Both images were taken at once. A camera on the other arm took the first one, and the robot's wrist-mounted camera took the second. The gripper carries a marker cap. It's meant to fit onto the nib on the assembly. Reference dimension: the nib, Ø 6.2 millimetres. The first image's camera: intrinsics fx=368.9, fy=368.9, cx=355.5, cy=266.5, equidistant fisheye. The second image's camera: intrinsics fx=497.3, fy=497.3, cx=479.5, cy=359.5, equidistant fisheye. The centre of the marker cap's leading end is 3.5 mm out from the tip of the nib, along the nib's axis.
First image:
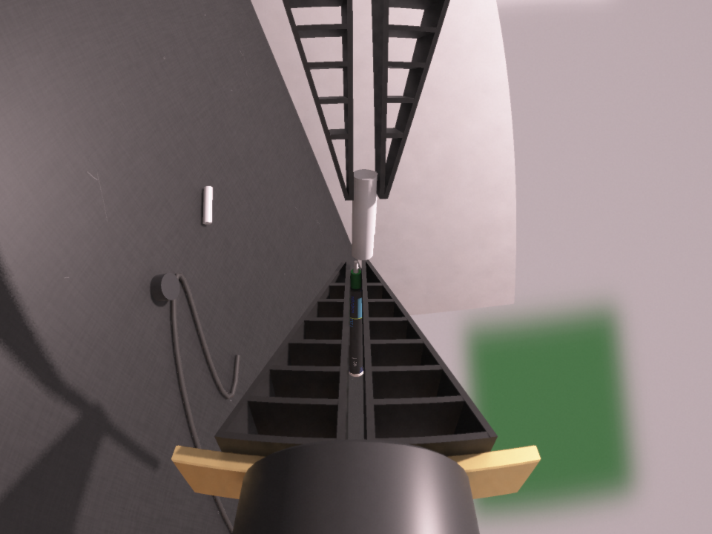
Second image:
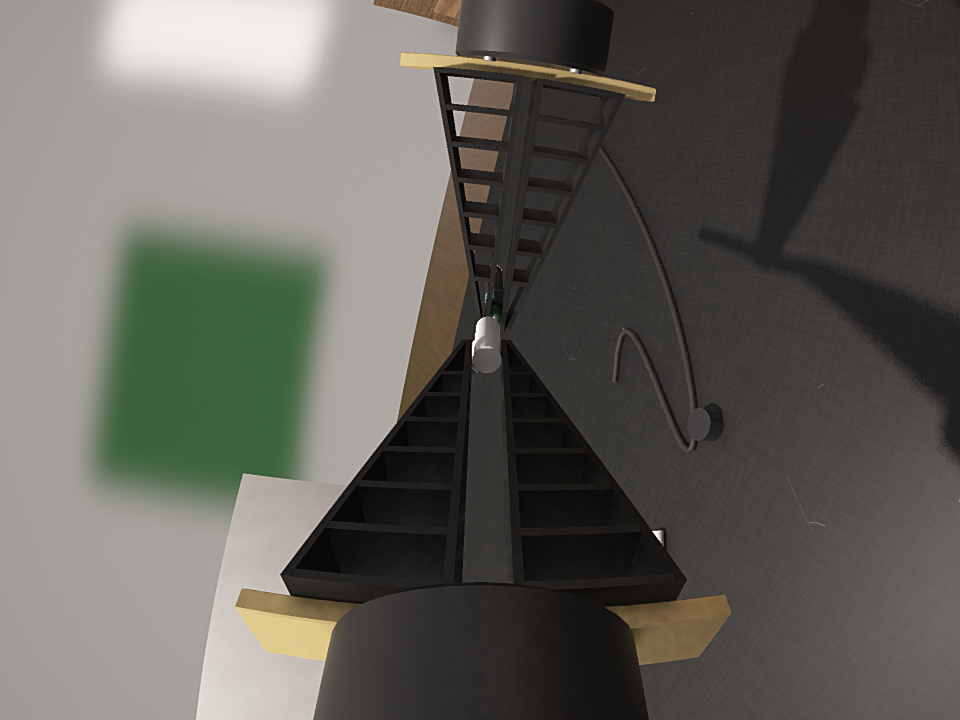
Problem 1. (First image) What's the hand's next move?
Tilt the marker cap's tail end 6° away from the viewer, pivoting on its leading end. Shift the marker cap 3.2 mm to the left and 1.9 mm toward the viewer. Then guide it straight on.
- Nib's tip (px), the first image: [355, 261]
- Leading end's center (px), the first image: [362, 254]
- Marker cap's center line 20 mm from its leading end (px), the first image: [363, 221]
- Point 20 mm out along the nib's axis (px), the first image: [355, 227]
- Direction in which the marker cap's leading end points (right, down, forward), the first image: [-0.02, 0.76, 0.65]
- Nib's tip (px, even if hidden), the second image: [495, 322]
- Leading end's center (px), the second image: [488, 327]
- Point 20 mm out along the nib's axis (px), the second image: [495, 338]
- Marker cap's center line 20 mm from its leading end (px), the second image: [487, 340]
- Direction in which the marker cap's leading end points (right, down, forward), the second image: [0.02, -0.34, 0.94]
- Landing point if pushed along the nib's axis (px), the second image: [488, 324]
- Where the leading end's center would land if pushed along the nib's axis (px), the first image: [362, 259]
